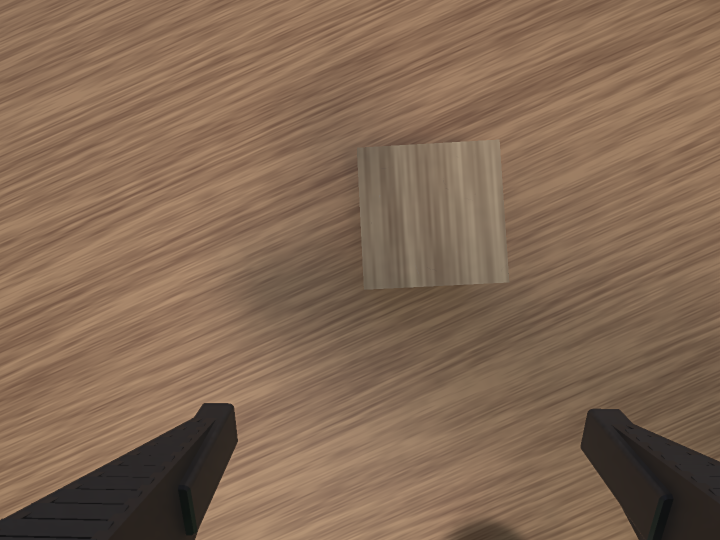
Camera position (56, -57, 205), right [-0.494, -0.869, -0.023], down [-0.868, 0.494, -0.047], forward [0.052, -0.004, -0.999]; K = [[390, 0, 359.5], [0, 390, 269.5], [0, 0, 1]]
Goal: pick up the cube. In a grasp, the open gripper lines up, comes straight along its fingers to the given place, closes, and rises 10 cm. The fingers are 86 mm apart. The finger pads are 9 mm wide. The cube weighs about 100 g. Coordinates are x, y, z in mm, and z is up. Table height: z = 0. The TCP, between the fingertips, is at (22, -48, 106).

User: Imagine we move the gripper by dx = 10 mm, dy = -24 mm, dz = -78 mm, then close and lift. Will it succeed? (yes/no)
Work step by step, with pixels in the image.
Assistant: Open fingertips: (330, 318) and (522, 320)
Their height above the table: 28 mm
Way in: clear.
Between the pads: nothing. They close 10 mm to the side of it.
Answer: no

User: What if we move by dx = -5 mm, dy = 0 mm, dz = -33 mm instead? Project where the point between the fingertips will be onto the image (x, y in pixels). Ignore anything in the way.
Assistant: (404, 403)

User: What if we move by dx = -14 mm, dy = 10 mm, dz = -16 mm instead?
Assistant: (397, 467)

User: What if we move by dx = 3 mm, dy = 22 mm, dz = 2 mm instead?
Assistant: (325, 461)

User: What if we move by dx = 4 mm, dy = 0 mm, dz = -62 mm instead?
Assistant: (388, 364)

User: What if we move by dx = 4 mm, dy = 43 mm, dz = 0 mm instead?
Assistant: (249, 496)

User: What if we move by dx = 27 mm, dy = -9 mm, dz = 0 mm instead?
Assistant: (384, 312)

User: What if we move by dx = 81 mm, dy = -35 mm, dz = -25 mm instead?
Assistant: (367, 121)
